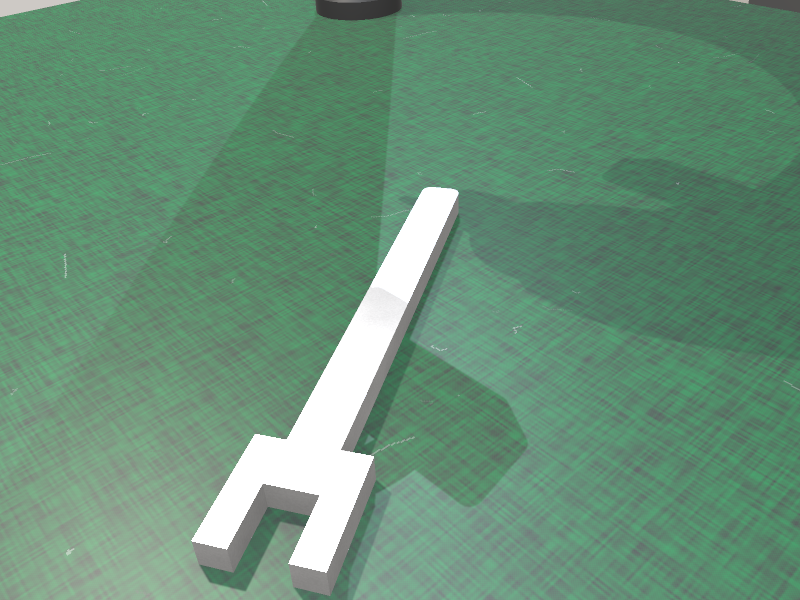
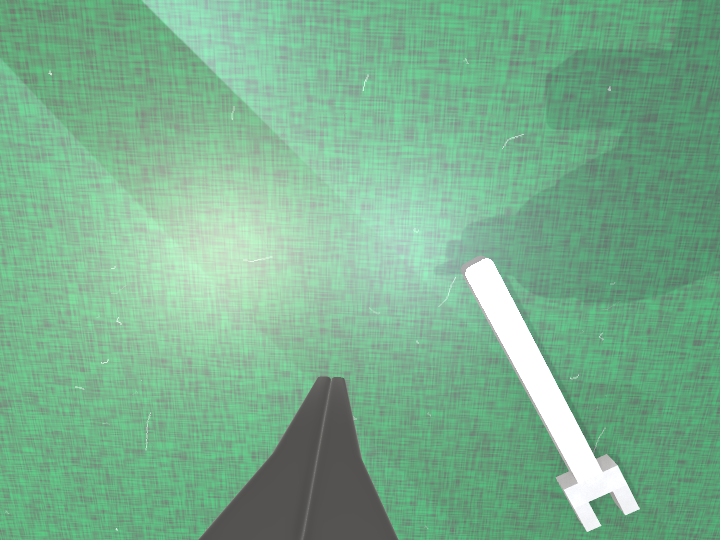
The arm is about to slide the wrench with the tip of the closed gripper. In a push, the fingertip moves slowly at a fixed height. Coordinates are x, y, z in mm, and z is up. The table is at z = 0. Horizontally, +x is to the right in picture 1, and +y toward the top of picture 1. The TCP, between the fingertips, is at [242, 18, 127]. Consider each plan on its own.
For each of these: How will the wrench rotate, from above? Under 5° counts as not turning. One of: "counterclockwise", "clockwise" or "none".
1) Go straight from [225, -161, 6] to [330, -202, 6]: counterclockwise
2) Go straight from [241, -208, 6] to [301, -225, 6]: counterclockwise
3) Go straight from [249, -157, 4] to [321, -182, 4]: counterclockwise
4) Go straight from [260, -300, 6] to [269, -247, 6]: none
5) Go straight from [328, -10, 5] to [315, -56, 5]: none
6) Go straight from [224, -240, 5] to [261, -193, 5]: none
